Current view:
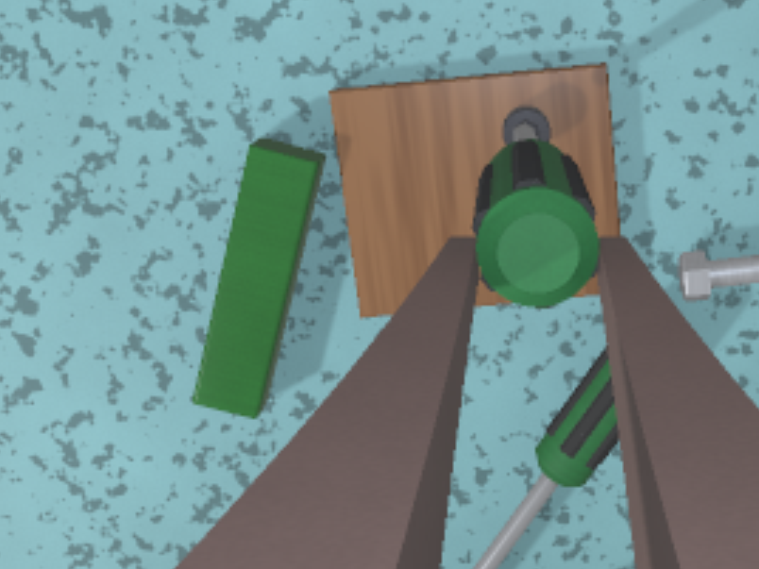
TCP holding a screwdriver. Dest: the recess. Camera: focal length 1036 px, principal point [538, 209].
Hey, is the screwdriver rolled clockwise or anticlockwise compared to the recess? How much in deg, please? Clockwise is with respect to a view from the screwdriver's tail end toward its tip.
Can't tell exactly from this view: somewhere between 16 degrees clockwise and 15 degrees anticlockwise. A closer look or another angle would help.

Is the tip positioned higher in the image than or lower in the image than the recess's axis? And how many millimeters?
higher, 1.1 mm
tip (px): [524, 133]
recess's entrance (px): [526, 133]
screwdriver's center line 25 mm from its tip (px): [526, 148]
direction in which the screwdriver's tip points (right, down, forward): [-0.03, -0.21, 0.98]
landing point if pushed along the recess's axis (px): [524, 129]
